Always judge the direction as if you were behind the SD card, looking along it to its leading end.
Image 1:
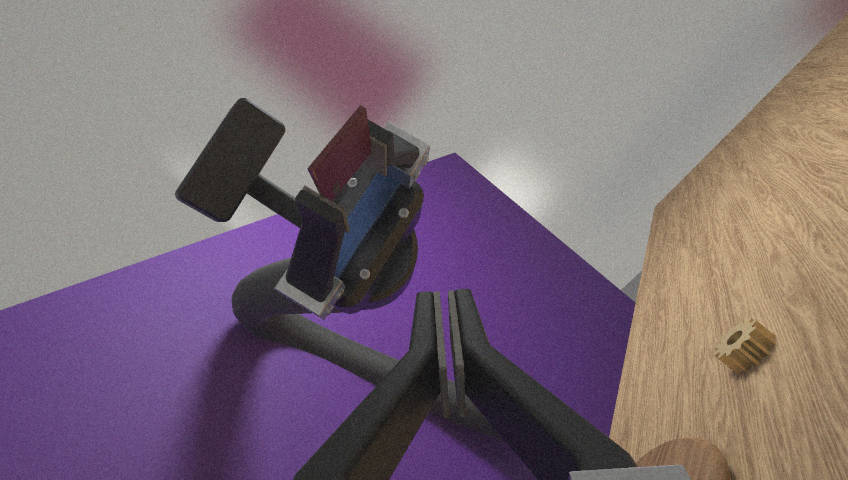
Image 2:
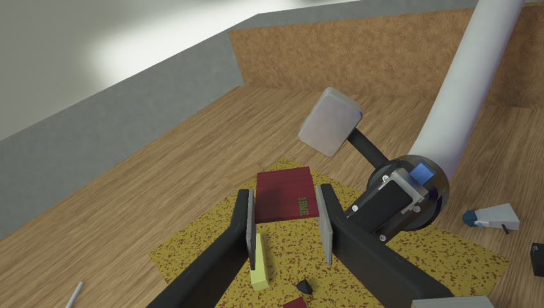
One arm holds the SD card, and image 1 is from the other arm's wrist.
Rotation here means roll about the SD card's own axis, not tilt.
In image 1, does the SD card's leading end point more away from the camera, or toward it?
toward
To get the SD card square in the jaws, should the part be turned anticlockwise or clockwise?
clockwise
